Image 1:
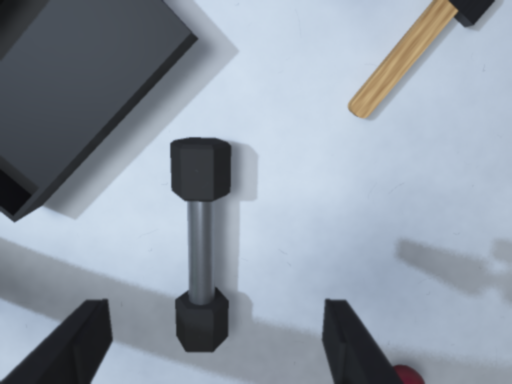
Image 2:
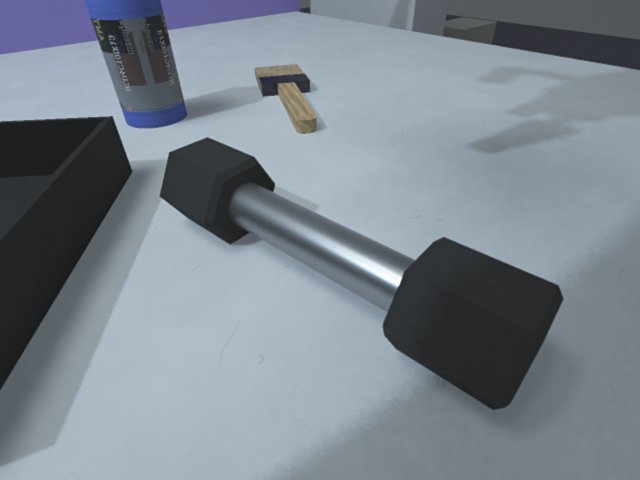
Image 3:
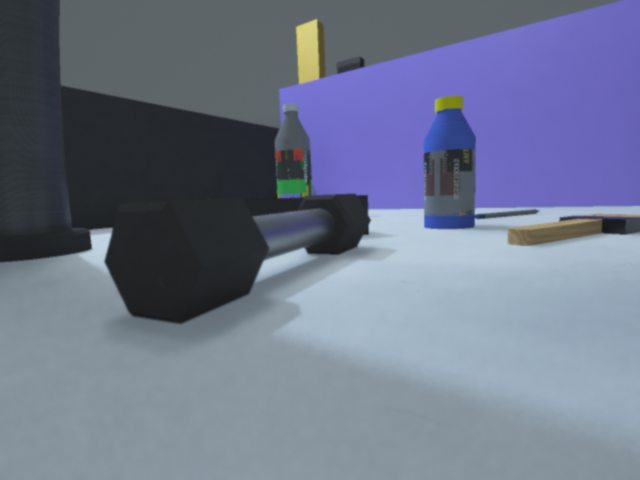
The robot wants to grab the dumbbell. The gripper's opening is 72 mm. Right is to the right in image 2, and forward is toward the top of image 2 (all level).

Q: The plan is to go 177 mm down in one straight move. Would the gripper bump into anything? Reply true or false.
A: true
